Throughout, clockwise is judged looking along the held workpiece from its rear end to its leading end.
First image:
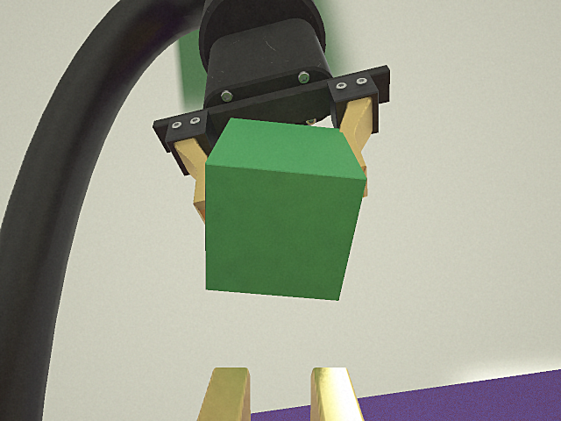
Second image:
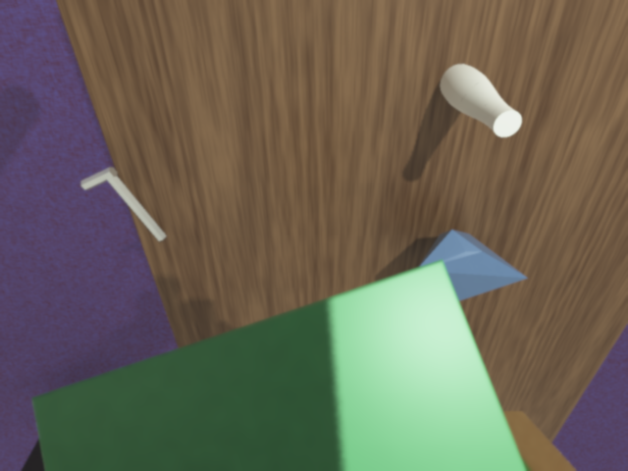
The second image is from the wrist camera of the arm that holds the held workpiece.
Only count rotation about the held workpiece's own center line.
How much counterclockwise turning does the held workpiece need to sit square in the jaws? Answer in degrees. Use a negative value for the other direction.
-18.4
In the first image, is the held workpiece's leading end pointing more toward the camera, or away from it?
Toward
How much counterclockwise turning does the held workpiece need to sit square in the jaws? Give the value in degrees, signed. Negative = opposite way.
-18.4
